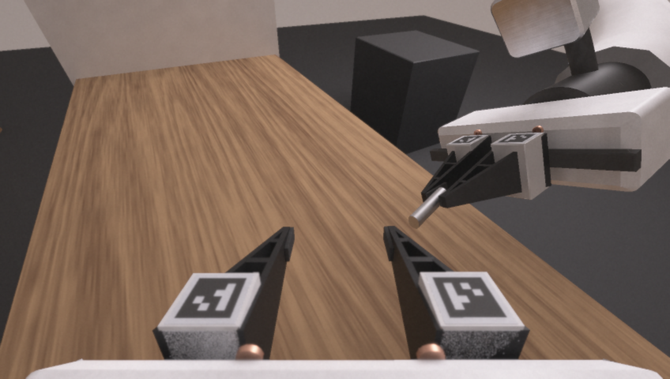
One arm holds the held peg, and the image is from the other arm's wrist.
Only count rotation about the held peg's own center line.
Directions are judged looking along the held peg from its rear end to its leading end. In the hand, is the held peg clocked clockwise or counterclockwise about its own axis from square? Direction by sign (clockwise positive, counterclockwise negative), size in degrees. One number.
-18

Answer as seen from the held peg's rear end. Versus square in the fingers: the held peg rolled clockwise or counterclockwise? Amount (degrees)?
Counterclockwise, 18°

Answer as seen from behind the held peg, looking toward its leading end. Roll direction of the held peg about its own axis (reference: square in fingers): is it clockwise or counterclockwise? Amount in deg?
Counterclockwise, 18°

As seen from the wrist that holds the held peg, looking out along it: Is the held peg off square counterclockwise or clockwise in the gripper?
Counterclockwise
